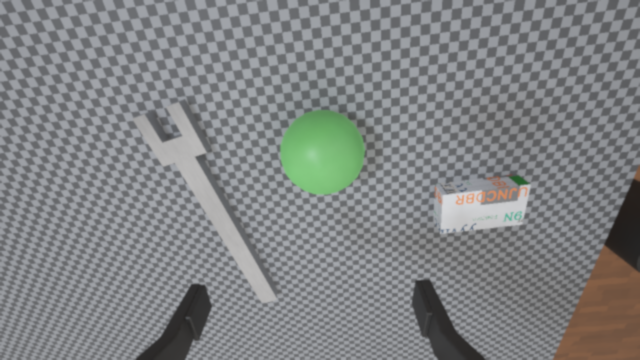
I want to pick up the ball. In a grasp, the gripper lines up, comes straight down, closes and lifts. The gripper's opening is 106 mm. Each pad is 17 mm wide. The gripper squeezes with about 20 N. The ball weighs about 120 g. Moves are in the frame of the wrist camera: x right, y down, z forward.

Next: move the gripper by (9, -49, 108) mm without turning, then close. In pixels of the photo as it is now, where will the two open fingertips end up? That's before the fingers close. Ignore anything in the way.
(265, 192) and (384, 189)

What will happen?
It slips out as the fingers close.

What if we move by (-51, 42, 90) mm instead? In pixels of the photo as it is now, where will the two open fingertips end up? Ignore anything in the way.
(189, 303) and (316, 300)

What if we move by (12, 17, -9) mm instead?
(226, 337) and (443, 333)

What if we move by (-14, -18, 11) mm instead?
(191, 255) and (380, 250)

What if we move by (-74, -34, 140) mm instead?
(189, 206) and (294, 203)

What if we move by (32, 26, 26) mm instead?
(277, 321) and (451, 318)

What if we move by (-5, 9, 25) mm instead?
(216, 293) and (391, 290)

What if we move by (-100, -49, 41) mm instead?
(82, 196) and (240, 192)
